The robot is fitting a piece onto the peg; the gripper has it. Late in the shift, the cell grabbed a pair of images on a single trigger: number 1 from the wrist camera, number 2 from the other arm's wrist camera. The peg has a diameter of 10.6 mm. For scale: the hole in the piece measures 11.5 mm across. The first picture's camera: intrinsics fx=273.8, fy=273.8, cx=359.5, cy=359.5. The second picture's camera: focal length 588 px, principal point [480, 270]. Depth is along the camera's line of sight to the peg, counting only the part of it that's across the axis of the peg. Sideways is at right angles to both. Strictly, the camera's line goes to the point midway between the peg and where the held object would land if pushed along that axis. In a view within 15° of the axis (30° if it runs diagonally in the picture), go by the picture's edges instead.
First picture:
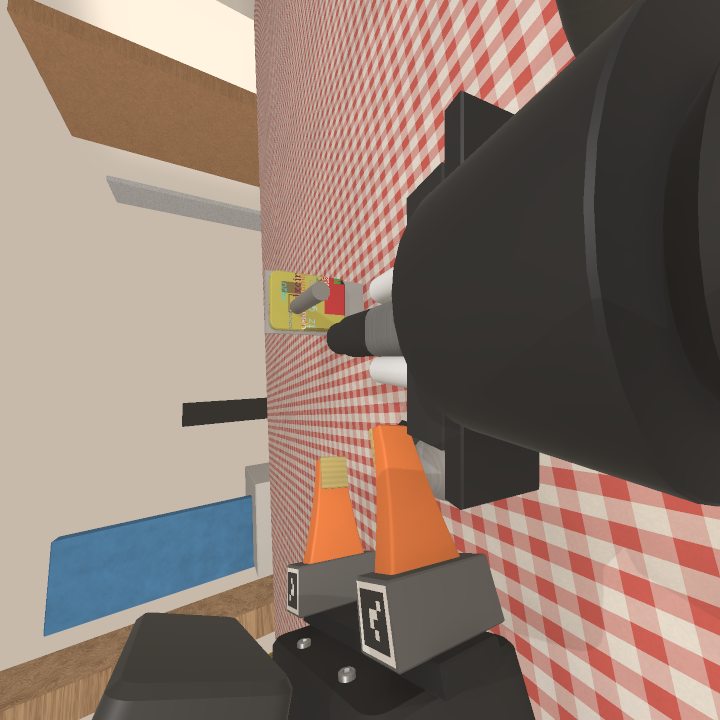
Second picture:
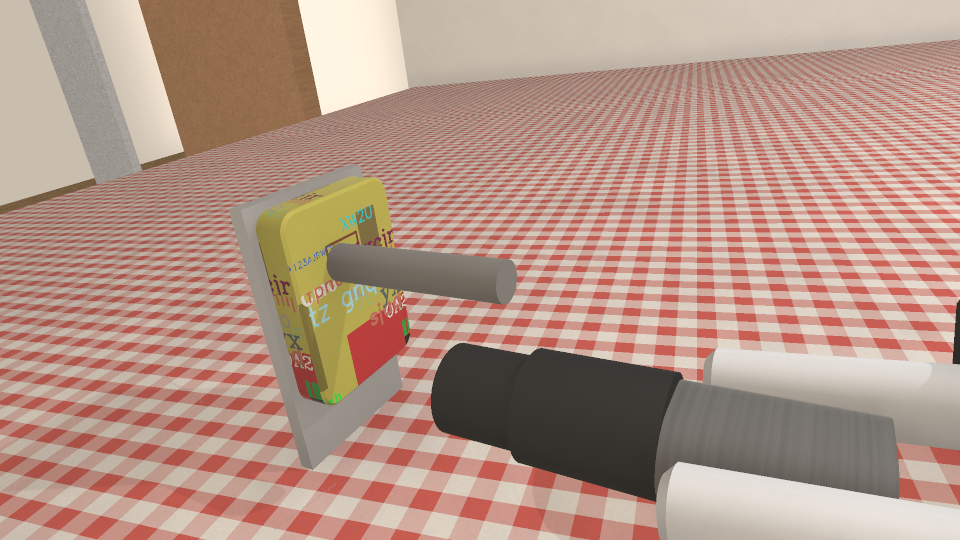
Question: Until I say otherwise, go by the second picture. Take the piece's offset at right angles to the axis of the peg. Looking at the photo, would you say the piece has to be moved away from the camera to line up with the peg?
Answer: Yes
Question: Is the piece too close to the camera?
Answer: Yes.
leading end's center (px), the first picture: [341, 338]
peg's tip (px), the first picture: [320, 290]
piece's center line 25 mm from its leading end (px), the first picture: [361, 334]
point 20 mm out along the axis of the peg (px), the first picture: [334, 281]
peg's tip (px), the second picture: [506, 282]
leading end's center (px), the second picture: [455, 387]
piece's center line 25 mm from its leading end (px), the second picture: [570, 413]
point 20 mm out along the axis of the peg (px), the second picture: [589, 291]
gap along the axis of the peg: 0.2 mm
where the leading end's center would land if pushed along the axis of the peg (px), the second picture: [454, 387]
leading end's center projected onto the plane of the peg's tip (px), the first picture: [340, 338]
